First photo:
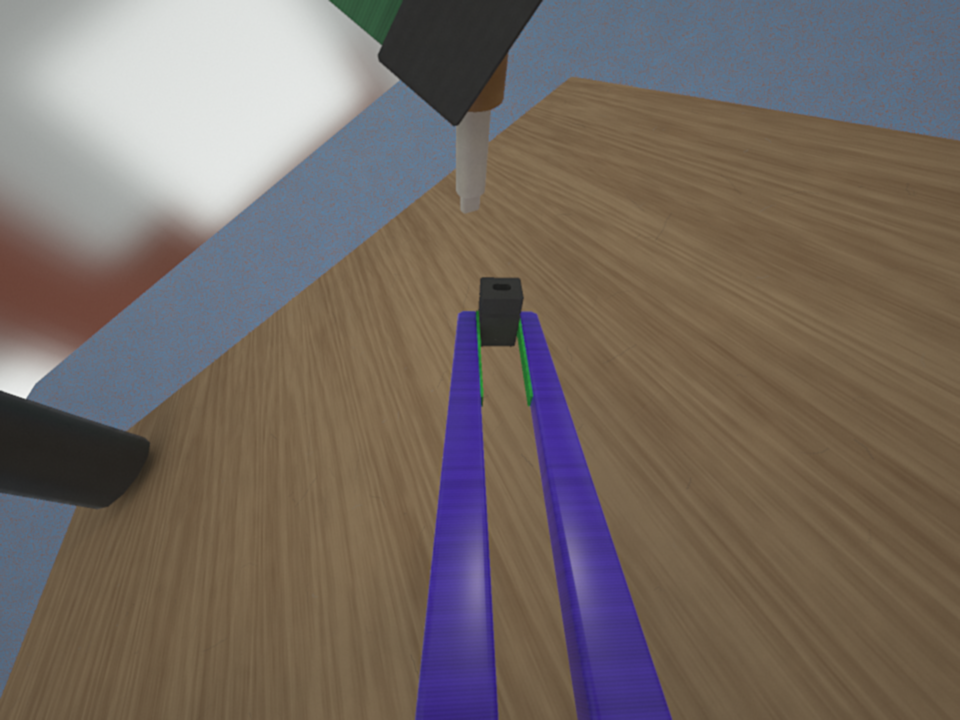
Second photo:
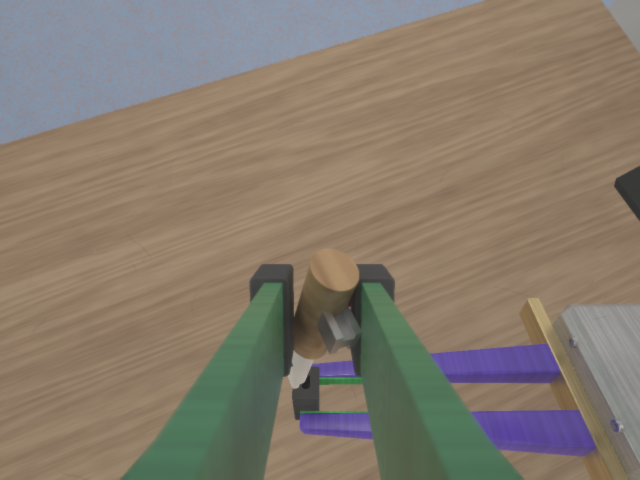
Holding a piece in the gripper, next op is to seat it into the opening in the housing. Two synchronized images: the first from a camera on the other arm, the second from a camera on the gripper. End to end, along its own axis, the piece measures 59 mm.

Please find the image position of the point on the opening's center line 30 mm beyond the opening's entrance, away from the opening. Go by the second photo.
[303, 343]
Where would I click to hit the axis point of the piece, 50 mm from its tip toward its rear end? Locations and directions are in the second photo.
[326, 292]
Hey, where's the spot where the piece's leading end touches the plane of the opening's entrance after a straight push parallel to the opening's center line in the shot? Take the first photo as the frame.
[467, 280]
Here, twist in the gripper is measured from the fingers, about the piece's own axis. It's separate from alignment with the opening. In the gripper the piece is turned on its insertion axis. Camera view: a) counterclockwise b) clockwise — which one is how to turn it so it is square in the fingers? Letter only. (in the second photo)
b
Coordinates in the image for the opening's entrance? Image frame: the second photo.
[306, 381]
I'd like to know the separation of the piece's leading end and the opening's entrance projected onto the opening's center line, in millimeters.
24 mm
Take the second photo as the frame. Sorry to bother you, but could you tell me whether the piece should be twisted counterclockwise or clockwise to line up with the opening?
Clockwise
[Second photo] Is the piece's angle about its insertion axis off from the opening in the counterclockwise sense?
Yes.
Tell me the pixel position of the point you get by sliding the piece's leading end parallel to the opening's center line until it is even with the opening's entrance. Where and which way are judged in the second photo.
[296, 409]
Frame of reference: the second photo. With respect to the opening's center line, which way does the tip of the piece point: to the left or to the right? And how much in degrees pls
Left, 12.0°
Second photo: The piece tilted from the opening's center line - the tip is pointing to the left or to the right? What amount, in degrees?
Left, 12.0°
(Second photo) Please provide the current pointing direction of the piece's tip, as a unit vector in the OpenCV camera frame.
[-0.21, 0.69, 0.69]
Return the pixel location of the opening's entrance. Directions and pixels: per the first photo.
[501, 287]
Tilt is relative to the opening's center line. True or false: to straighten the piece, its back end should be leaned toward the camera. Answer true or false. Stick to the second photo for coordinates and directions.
false
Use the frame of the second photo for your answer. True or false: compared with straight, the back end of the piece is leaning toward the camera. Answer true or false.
true
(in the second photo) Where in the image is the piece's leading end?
[293, 381]
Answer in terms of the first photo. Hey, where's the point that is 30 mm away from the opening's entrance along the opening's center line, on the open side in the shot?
[512, 193]
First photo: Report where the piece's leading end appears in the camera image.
[469, 208]
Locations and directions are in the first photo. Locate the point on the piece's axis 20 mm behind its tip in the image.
[472, 133]
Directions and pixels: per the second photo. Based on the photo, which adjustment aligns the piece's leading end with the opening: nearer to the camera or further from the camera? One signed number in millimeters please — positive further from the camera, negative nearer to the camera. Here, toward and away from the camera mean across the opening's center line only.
10
